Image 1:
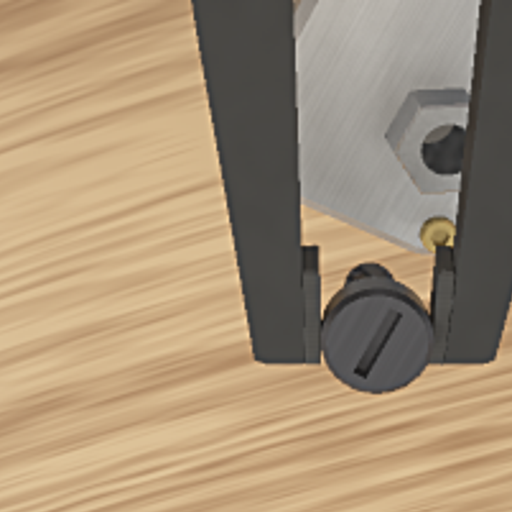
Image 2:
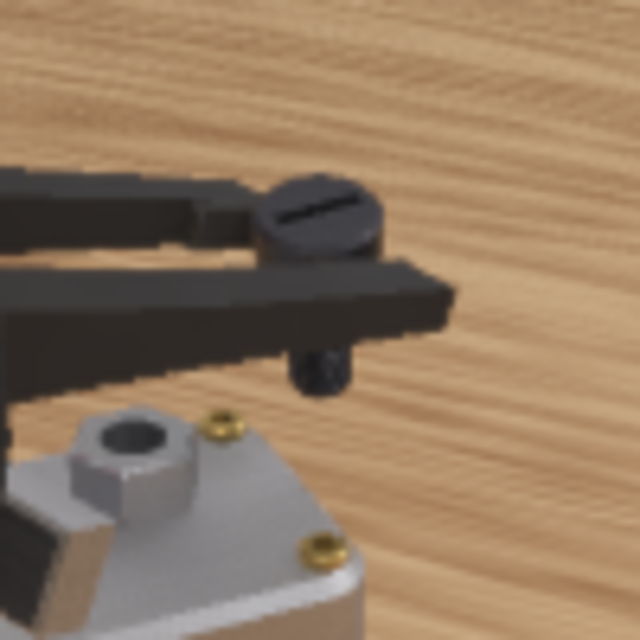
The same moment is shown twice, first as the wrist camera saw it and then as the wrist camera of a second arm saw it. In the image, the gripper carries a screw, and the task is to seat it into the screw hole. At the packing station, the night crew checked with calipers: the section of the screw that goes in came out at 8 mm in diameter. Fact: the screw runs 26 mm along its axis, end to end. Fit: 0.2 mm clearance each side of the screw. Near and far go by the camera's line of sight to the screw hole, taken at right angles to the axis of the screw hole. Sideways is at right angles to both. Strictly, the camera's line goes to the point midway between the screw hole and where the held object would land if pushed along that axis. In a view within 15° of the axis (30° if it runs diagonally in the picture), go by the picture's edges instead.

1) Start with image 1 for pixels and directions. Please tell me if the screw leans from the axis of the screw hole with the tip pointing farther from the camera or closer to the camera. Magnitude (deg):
farther, 12°
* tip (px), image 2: [320, 379]
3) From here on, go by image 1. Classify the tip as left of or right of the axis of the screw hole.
left
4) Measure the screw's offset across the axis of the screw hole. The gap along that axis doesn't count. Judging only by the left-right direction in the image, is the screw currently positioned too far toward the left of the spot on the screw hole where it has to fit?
Yes
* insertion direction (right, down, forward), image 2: [-0.05, 0.83, 0.56]
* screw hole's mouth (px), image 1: [448, 150]
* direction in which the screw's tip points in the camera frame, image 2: [-0.05, 0.70, 0.72]
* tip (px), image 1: [369, 285]
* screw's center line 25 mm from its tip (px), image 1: [377, 340]
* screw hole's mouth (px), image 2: [132, 437]
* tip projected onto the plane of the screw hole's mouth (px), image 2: [320, 397]
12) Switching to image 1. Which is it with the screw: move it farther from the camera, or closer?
Move it closer to the camera, 14.3 mm.
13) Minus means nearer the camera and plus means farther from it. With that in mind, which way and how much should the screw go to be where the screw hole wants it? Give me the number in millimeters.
-14.3 mm
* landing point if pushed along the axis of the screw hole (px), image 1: [366, 278]
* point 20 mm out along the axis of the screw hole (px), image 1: [481, 202]
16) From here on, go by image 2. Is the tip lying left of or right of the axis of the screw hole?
right
